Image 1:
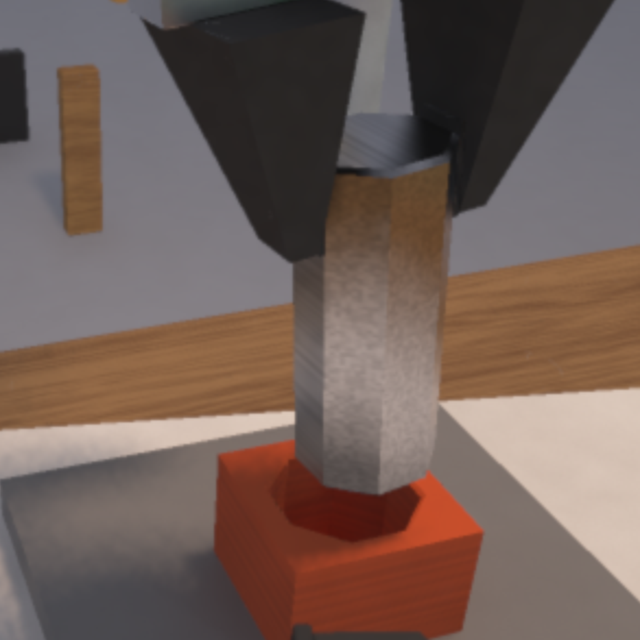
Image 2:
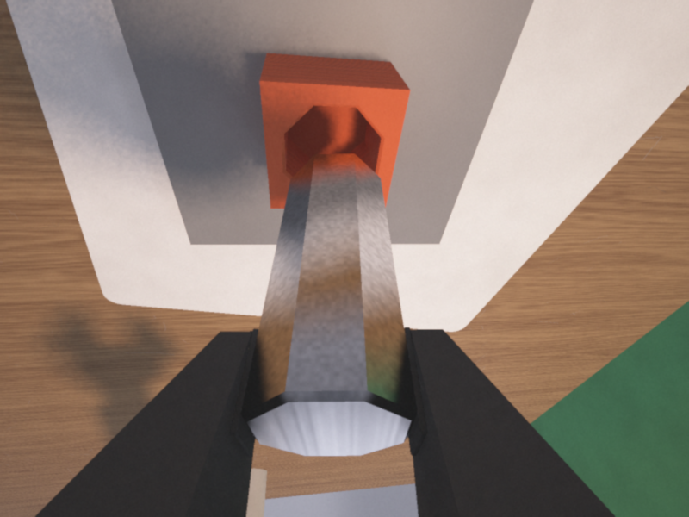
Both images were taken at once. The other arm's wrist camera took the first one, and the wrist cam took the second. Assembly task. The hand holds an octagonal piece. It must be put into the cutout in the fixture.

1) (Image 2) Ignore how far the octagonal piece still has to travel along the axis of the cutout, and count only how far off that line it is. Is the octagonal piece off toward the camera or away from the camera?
away from the camera
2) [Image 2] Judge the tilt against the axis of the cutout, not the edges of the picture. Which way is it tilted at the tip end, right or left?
right
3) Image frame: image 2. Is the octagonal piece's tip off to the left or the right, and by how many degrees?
The right, 5.3°
